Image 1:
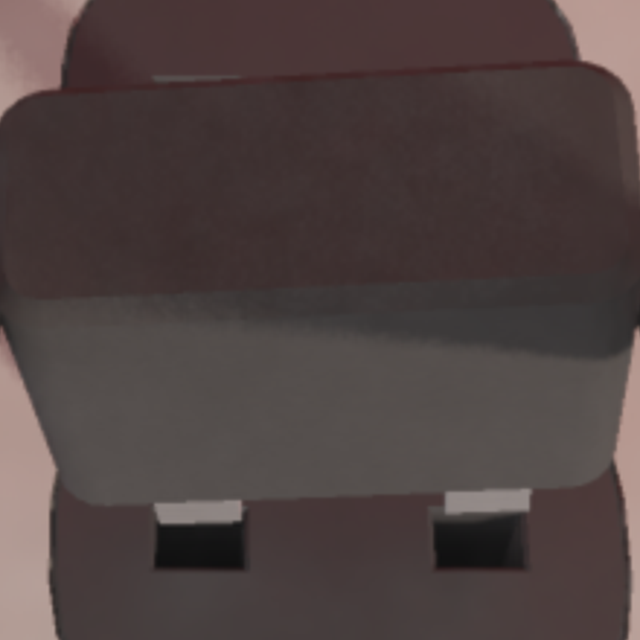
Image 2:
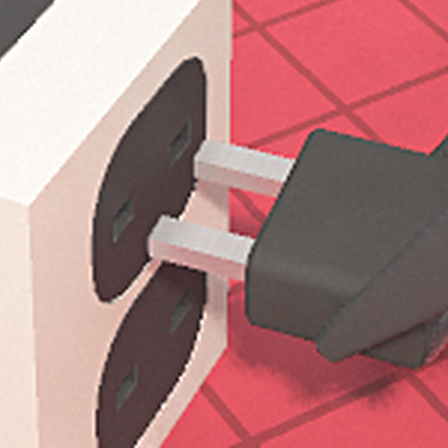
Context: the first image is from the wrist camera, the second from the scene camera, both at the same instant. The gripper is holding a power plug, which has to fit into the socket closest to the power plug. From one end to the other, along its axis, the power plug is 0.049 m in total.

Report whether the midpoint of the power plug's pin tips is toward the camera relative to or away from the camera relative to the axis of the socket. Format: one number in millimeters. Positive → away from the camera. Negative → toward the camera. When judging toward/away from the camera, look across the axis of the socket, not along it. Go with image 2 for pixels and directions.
1.3

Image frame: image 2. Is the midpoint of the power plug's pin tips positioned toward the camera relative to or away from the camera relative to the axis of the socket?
Away

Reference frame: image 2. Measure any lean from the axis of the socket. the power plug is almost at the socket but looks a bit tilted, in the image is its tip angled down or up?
its tip is angled down.

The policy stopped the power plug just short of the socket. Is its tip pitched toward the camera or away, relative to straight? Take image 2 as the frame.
Its tip is pitched toward the camera.
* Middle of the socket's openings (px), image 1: (339, 538)
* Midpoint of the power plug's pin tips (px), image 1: (342, 495)
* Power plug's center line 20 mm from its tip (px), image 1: (331, 388)
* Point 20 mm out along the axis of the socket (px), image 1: (357, 438)
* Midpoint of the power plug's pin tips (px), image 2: (175, 195)
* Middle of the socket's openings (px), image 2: (153, 179)
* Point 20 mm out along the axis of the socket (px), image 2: (256, 214)
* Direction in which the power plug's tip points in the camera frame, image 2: [-0.92, -0.17, 0.35]
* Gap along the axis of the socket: 4.5 mm
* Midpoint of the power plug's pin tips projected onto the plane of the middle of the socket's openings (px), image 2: (153, 187)
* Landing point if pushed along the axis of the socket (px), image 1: (338, 516)
